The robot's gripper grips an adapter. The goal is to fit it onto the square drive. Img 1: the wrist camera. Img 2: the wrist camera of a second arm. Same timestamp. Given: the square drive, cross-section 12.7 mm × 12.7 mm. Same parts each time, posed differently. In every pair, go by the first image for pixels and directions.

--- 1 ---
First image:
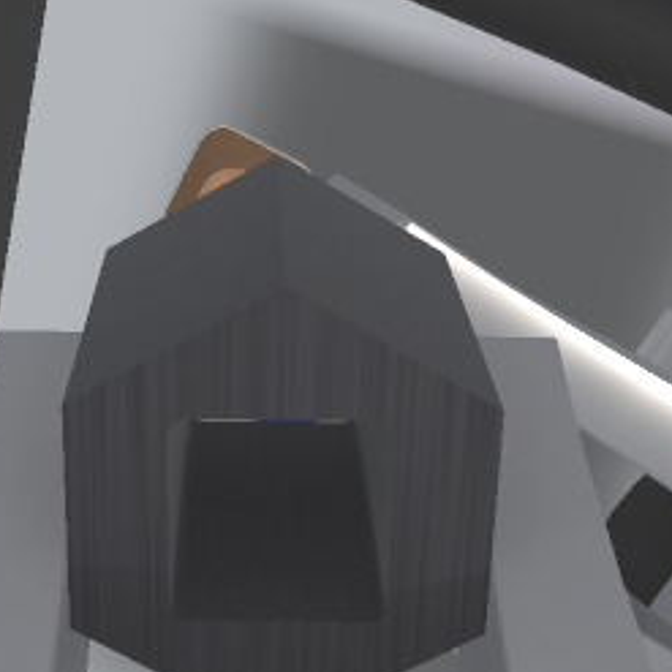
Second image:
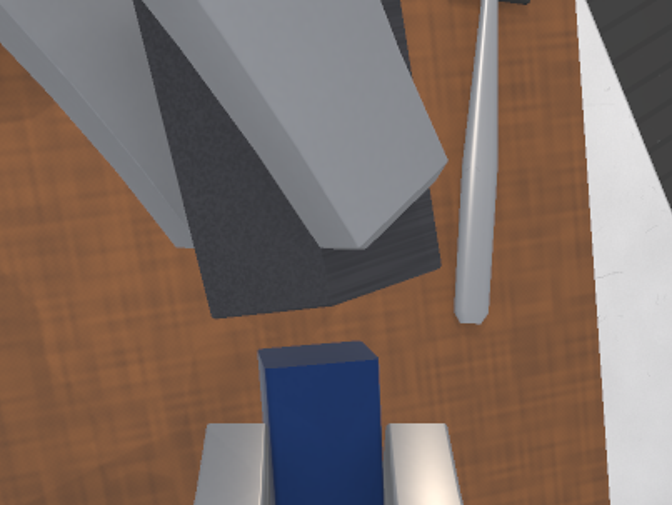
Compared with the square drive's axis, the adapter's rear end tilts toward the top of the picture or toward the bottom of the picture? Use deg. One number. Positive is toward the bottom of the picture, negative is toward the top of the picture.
8.7

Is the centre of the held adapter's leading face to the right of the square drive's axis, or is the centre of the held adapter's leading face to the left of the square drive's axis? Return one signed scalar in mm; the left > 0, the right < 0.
0.1

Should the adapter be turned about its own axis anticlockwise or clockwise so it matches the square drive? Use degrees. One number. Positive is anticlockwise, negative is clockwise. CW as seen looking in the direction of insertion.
-26.7

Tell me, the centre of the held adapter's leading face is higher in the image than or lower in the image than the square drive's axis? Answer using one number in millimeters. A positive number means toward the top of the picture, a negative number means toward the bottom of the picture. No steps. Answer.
1.5

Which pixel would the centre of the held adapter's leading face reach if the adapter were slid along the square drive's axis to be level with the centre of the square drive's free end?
(269, 324)

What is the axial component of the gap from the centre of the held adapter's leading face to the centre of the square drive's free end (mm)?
7.8 mm

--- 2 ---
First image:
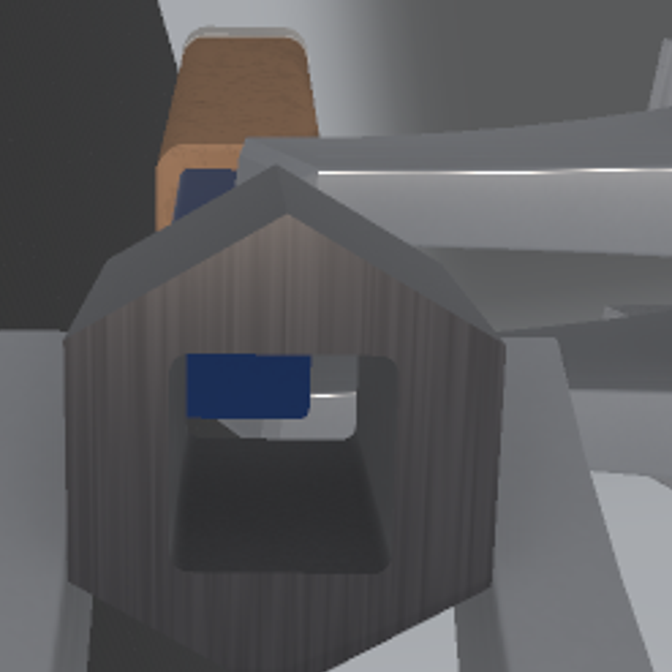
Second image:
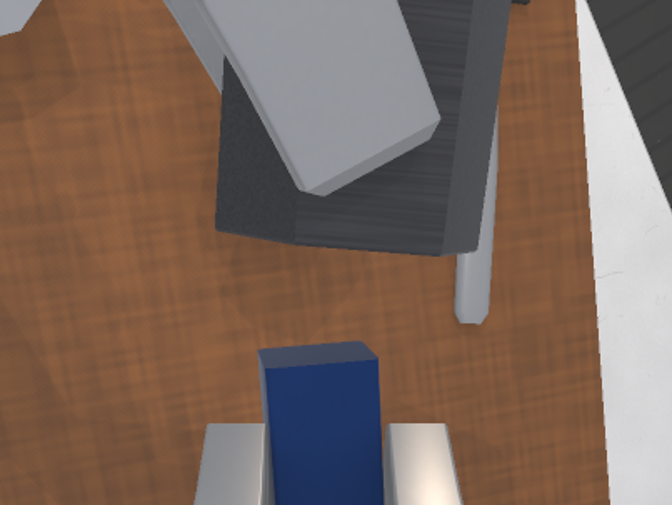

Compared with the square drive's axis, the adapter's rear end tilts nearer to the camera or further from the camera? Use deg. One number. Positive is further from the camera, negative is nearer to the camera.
-8.5

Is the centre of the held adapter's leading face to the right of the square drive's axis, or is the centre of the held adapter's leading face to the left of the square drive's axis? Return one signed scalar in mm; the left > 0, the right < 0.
-2.9

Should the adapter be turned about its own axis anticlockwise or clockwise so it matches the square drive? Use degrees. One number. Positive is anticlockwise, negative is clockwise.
0.0

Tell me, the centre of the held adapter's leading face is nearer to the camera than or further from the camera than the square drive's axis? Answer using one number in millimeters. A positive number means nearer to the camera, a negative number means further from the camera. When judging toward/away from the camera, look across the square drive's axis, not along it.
4.0

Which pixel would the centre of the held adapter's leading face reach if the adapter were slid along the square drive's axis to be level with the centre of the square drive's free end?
(271, 304)

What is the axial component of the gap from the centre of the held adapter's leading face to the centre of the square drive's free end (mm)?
12.4 mm

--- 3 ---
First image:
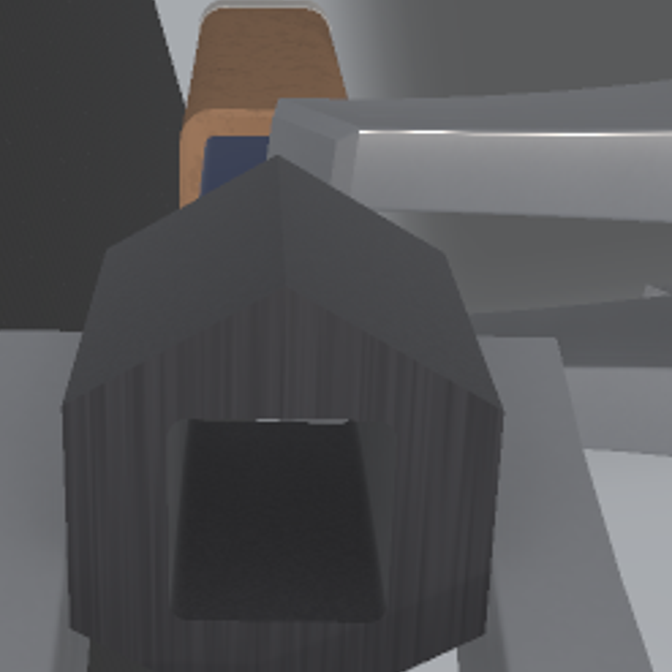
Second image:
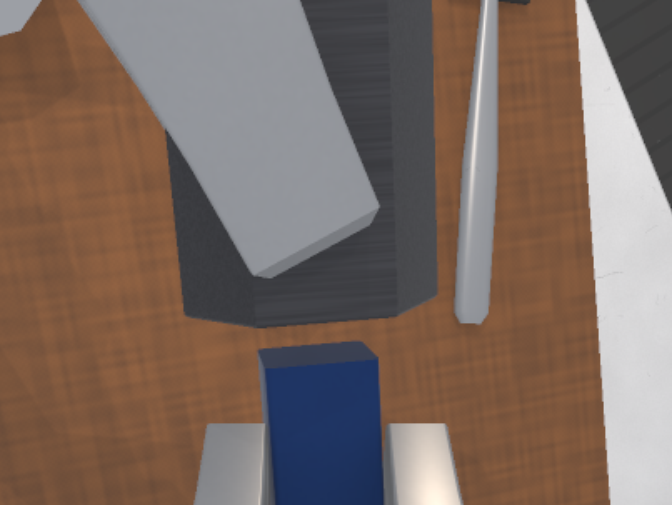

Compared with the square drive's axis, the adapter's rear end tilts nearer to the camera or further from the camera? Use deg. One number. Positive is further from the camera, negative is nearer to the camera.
0.0

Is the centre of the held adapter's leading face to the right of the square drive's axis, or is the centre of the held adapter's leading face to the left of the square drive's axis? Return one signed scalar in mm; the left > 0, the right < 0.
0.0

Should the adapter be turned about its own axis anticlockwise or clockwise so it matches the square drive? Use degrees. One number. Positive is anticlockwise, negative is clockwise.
0.0

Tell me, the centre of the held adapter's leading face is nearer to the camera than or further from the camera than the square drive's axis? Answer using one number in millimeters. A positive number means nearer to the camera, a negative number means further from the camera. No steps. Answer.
0.0

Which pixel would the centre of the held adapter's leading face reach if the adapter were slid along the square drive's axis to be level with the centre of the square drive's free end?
(272, 319)

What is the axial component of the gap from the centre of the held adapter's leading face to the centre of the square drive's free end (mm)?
5.3 mm

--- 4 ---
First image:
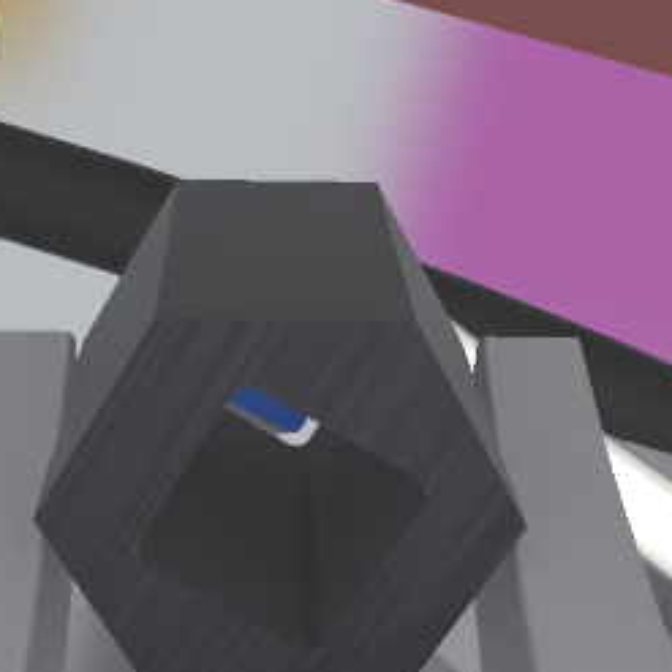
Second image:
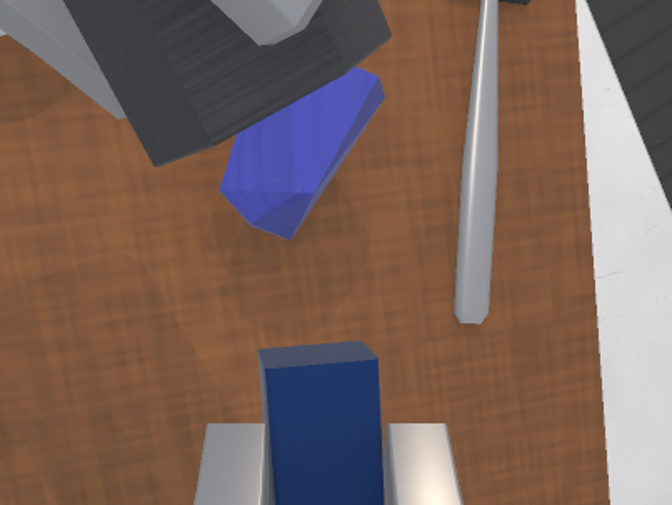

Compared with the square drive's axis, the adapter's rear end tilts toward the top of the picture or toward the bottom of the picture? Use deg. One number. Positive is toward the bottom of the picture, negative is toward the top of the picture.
23.4

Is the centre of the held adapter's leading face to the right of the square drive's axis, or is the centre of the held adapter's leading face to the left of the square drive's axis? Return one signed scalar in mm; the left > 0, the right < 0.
3.0

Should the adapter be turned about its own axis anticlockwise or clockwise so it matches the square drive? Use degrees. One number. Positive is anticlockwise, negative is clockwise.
3.0

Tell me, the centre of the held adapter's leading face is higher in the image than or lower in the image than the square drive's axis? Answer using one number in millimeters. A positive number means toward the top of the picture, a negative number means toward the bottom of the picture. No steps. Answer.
-1.6

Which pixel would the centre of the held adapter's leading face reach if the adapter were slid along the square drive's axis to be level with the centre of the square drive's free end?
(235, 361)

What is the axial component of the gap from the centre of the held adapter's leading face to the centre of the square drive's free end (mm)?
27.0 mm

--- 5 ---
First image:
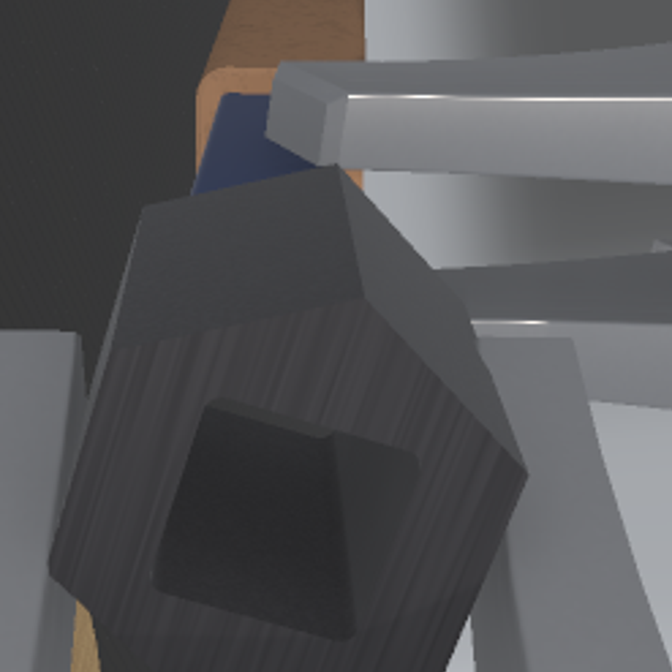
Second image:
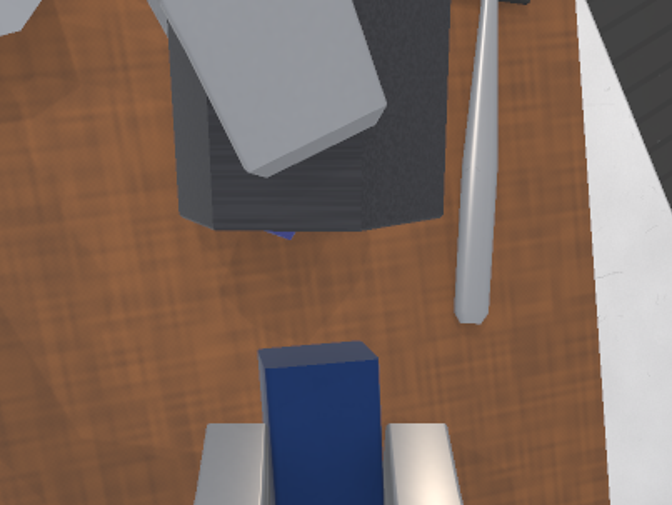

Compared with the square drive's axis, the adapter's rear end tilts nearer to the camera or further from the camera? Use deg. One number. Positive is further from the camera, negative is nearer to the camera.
-2.7

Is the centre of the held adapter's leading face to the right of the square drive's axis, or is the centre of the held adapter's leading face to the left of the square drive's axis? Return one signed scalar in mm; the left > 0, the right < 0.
-1.9

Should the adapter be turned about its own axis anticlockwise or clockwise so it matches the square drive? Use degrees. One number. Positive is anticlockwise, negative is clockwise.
16.7

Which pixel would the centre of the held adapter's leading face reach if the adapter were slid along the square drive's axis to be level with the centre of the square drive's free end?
(283, 275)

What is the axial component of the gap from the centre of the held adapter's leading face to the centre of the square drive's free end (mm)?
15.2 mm

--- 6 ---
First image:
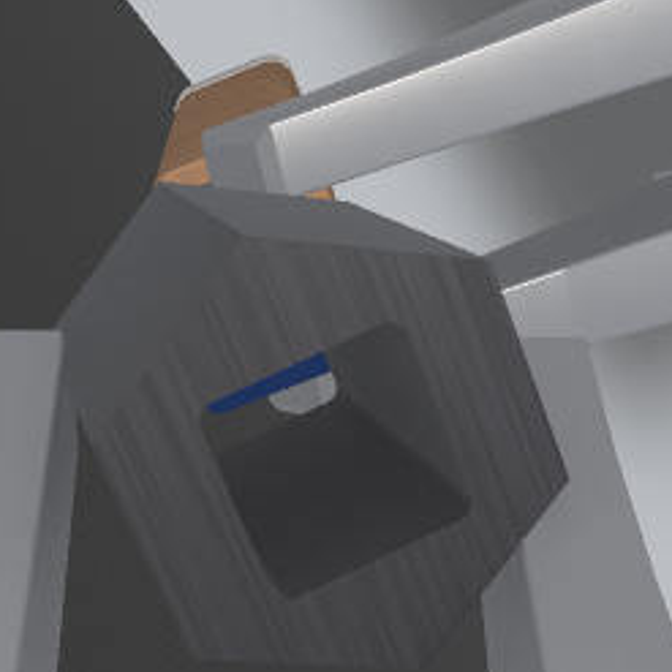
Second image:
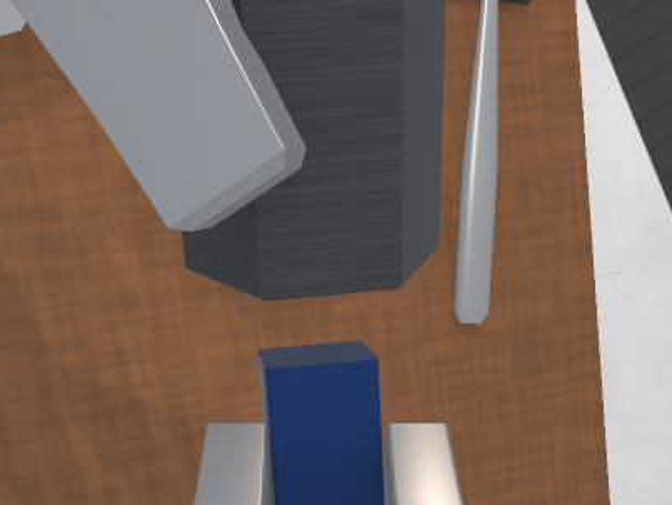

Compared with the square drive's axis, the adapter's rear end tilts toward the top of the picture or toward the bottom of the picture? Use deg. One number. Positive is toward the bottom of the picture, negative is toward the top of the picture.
-4.2

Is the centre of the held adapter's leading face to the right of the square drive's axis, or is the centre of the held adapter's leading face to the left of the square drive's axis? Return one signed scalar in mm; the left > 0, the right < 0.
1.6

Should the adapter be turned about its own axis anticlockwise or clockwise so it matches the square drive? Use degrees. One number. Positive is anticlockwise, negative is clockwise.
-0.6

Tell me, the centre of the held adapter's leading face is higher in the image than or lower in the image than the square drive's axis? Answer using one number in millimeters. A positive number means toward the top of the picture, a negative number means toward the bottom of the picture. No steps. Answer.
0.1

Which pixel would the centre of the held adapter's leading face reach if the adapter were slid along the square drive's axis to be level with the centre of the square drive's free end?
(234, 321)

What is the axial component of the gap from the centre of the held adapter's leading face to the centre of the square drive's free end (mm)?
10.4 mm
